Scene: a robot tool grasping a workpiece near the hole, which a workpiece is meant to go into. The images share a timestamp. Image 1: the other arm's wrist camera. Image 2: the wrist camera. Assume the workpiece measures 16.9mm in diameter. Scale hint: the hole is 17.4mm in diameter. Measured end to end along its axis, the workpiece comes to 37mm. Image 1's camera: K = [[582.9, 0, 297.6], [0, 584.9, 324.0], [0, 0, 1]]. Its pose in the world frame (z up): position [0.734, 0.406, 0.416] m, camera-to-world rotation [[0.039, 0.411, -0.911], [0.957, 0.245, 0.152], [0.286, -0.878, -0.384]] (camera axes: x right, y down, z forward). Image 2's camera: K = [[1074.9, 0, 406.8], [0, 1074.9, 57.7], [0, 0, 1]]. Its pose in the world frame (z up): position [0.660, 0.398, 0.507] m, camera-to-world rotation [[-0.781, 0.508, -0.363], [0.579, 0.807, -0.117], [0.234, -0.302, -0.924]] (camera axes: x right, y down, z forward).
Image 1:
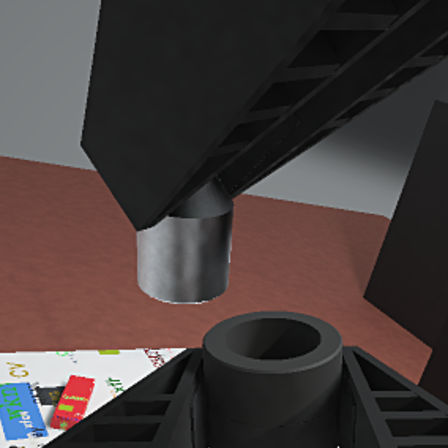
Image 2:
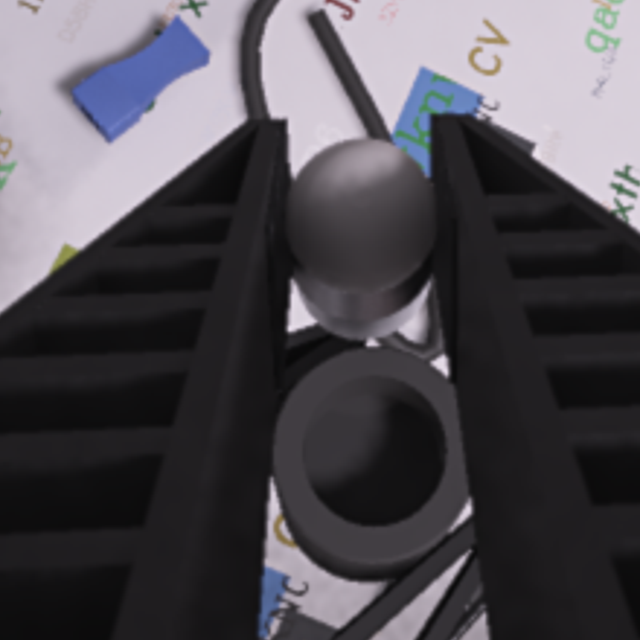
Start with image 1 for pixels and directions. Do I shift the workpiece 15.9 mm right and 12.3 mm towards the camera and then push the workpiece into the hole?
Not yet. Swing the workpiece's back end 5.7° left and 7.8° away from the camera, pivoting on its leading end. Then make that move, and guide it straight in.
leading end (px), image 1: (183, 283)
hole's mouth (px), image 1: (272, 337)
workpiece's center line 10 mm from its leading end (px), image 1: (184, 234)
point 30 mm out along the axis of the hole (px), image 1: (271, 165)
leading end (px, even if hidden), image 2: (363, 270)
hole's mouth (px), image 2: (375, 448)
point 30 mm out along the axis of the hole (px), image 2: (386, 385)
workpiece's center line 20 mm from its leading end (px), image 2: (362, 236)
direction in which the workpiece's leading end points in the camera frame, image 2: [-0.03, 0.37, 0.93]
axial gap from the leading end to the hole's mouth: 6.4 mm
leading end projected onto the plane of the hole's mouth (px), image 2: (361, 287)
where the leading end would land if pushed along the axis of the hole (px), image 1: (185, 314)

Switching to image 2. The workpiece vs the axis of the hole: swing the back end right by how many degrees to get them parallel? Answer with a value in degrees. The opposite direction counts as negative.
0.7
